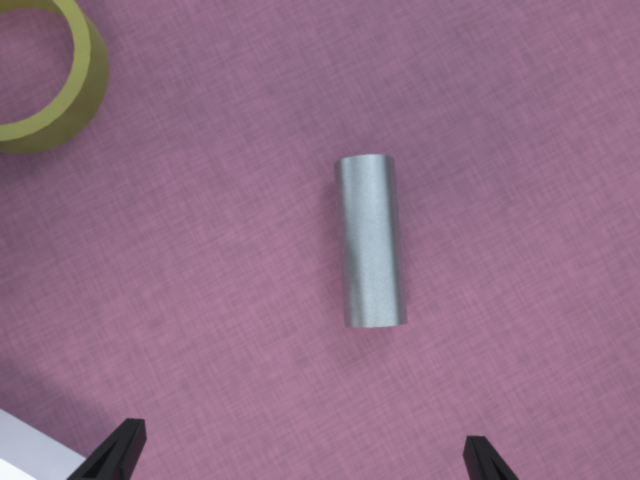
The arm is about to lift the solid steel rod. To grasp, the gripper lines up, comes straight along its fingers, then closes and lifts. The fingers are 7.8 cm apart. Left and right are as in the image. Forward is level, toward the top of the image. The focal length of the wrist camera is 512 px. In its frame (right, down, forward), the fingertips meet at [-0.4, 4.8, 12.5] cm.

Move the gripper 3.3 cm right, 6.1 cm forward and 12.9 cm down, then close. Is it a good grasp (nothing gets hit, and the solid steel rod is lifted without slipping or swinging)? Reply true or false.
true
